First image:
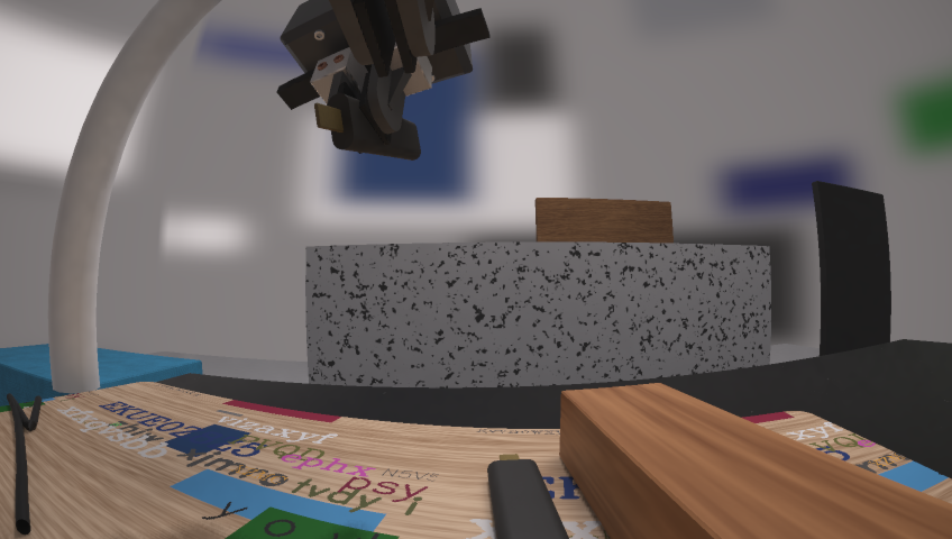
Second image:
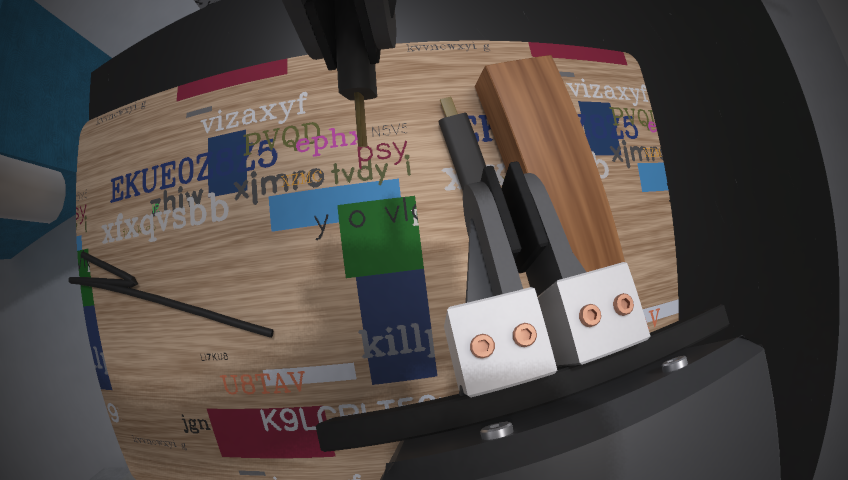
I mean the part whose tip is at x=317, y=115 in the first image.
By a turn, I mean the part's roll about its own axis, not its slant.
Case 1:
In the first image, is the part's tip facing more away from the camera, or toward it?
Toward
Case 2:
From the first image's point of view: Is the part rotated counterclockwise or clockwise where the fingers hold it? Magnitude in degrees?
Clockwise, 3.0 degrees
